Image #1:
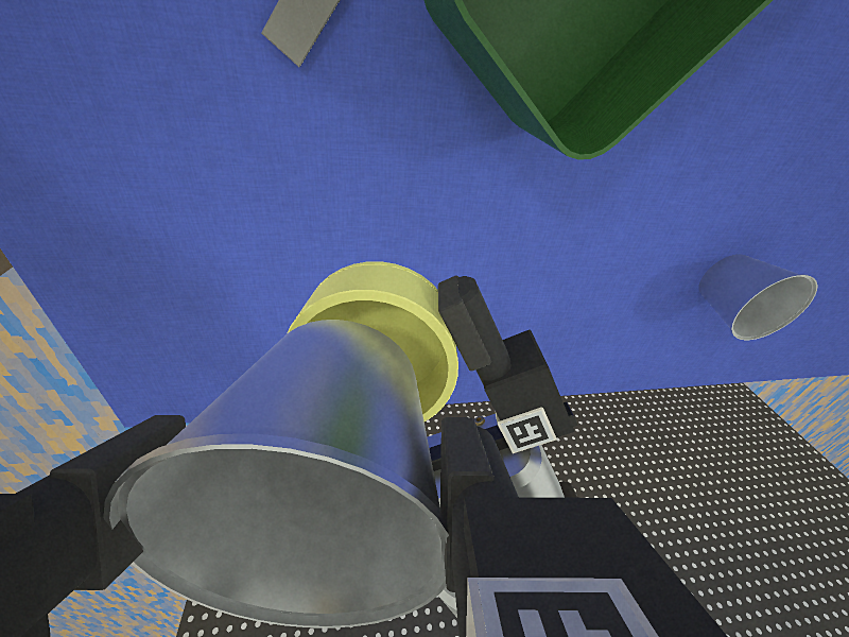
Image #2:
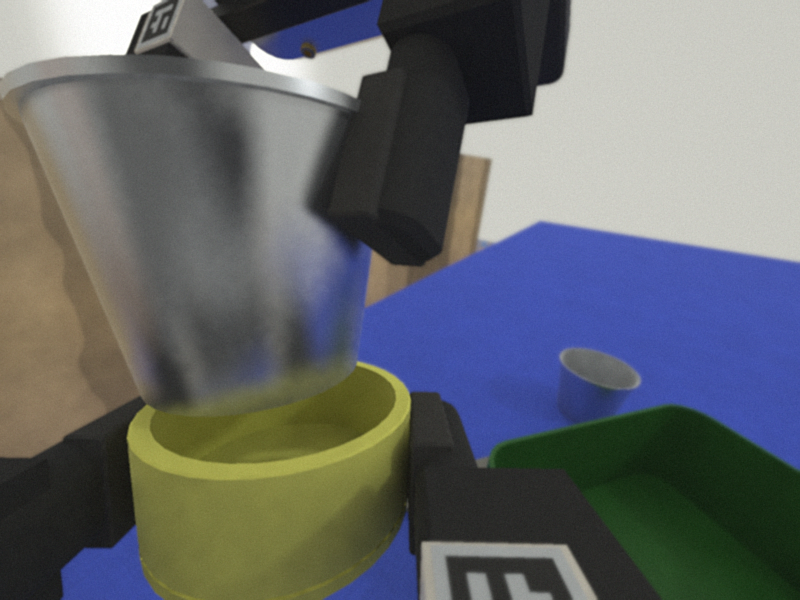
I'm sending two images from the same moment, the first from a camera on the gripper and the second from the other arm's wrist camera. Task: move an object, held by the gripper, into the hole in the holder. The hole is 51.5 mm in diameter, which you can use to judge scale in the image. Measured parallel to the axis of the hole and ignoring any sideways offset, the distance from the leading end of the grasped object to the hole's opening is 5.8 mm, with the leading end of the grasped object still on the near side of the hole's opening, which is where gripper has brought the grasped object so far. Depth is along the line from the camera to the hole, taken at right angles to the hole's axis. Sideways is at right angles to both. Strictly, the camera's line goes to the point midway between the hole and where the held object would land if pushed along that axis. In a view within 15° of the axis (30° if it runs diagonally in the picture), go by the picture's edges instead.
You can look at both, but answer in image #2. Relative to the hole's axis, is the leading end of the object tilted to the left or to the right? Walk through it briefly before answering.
Leading end at (260, 366)
50 mm back along its center line: (237, 143)
If it were straight, that would be at (251, 146)
The difference has a component of 13.4 px to the left
At about 5.12 px/mm, that's 13.4 / 5.12 = 2.6 mm
Its rear end leans asin(2.6 / 50) = 3° that way, so its leading end points to the right
So: Right
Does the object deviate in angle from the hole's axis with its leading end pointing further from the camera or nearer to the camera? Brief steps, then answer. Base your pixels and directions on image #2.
Leading end at (260, 366)
50 mm back along its center line: (237, 143)
If it were straight, that would be at (251, 146)
The difference has a component of 1.7 px nearer to the camera
At about 1.28 px/mm, that's 1.7 / 1.28 = 1.3 mm
Its rear end leans asin(1.3 / 50) = 1° that way, so its leading end points further from the camera
So: Further
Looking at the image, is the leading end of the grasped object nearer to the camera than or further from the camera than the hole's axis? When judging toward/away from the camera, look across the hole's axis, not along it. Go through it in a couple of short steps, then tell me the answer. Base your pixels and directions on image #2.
Image #2: leading end at (260, 366), hole at (285, 395)
Image #1: leading end at (343, 381), hole at (370, 370)
Let g be the gap along the axis, d the offset away from image #2's camera, and s the offset to the right in image #2
s ≈ -5.4 mm
In image #2 it looks 7.5 mm out along the axis: 0.92 g + 0.4 d + 0.01 s = 7.5
In image #1 it looks -7.5 mm across the axis (right is positive): -0.88 d + 0.47 s = -7.5
Solving: g = 5.8 mm, d = 5.6 mm
So: Further
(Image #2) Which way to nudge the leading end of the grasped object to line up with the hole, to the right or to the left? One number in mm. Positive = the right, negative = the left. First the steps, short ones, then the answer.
Leading end at (260, 366), hole at (285, 395)
Gap along the axis ≈ 5.8 mm
Pushed straight in, it lands at (261, 388)
Its miss has a component of 24.4 px to the left
Scale that way ≈ 4.51 px/mm
Offset = 24.4 / 4.51 = 5.4 mm
So: 5.4
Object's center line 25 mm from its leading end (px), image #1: (322, 445)
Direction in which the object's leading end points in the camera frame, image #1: [0.03, -0.52, 0.85]
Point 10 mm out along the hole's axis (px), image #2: (284, 353)
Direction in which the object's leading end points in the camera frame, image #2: [0.02, 0.98, 0.19]
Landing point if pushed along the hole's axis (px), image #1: (347, 370)
